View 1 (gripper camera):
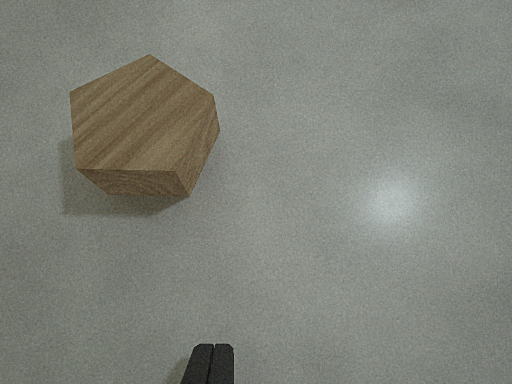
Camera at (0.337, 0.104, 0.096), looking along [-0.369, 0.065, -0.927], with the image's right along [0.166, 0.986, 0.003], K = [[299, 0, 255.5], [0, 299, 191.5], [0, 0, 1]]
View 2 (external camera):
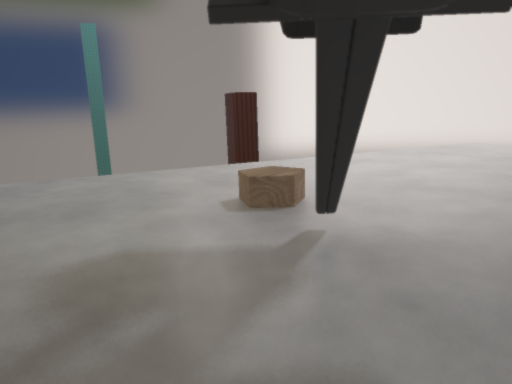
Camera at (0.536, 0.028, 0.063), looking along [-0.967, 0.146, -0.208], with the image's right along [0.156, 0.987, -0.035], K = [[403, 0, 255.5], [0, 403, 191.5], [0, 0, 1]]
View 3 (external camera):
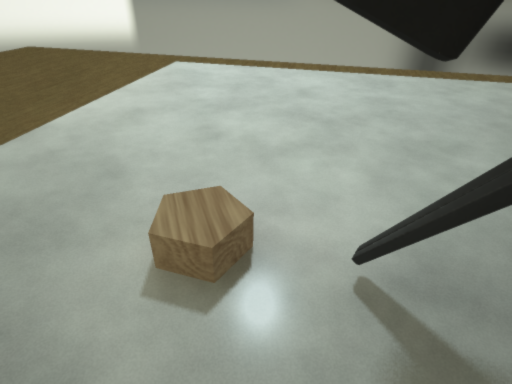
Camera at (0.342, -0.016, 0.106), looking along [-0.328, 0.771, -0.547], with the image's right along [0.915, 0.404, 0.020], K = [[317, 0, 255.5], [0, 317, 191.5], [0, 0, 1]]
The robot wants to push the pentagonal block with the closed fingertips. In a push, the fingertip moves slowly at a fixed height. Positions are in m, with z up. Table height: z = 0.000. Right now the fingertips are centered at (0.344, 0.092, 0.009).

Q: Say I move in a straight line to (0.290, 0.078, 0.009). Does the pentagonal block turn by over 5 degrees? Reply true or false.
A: false
